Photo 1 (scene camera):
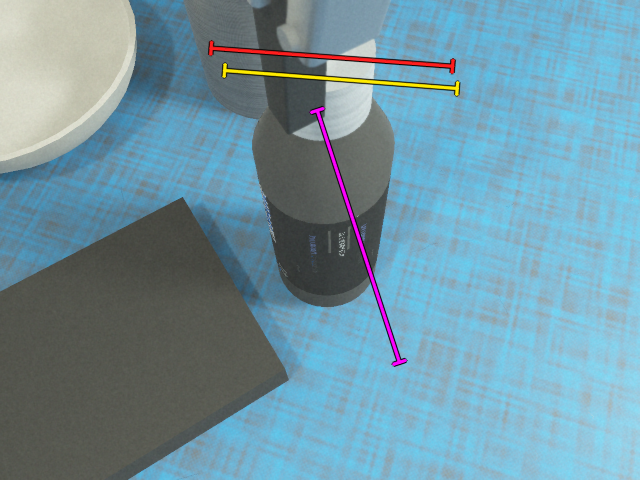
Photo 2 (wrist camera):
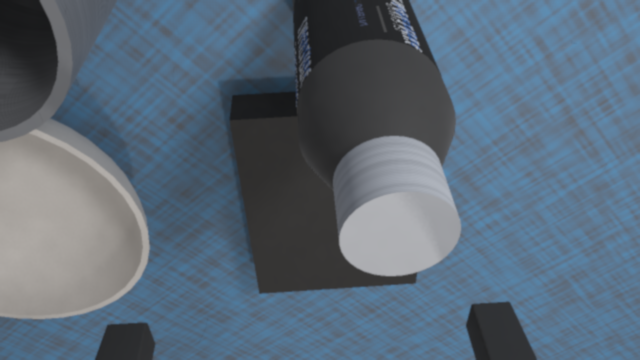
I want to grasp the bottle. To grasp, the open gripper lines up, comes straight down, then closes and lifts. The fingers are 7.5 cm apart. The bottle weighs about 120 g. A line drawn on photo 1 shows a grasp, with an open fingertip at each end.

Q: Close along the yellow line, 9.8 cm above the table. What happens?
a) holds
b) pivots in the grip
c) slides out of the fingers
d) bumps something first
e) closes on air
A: c
